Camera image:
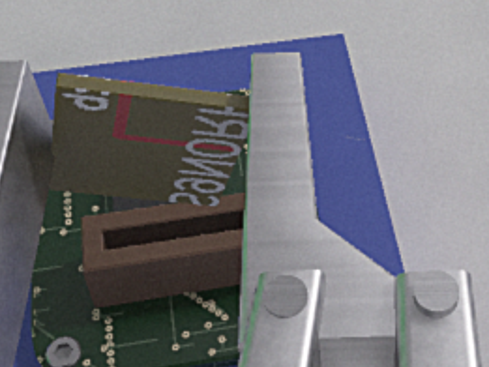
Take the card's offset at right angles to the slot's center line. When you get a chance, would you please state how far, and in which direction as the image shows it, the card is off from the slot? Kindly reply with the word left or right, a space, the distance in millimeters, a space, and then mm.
left 5.5 mm
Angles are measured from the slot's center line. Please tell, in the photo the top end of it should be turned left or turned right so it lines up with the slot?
left
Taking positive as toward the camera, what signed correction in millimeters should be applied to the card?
-6.6 mm
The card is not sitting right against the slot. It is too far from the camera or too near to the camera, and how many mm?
Too near to the camera, by 6.6 mm.
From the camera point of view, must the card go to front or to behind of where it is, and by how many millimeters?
To behind, 6.6 mm
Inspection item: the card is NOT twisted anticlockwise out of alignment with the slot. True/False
True
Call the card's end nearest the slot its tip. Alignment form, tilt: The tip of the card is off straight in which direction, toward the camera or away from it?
The tip is off straight by 11.3° away from the camera.
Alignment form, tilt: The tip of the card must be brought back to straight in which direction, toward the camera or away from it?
The tip must be brought back 11.3° toward the camera.
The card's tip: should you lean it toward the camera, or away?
toward
